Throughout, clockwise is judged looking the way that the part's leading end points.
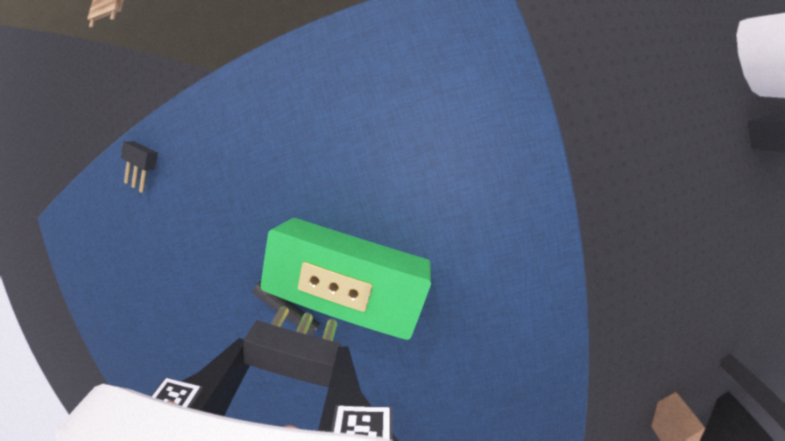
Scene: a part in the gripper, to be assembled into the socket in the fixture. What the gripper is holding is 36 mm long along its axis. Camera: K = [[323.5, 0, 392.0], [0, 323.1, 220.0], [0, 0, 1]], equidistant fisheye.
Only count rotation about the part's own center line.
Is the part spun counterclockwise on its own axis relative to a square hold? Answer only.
No
